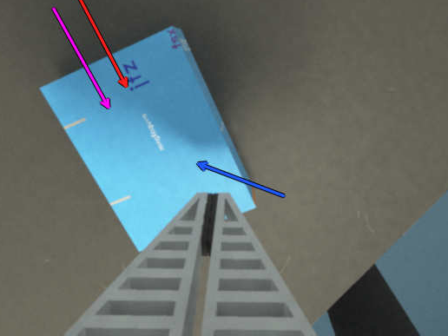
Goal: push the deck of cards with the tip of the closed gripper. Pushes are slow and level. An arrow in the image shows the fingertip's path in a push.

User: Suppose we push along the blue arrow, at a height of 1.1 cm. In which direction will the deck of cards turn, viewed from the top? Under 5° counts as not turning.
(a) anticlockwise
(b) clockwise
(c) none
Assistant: b
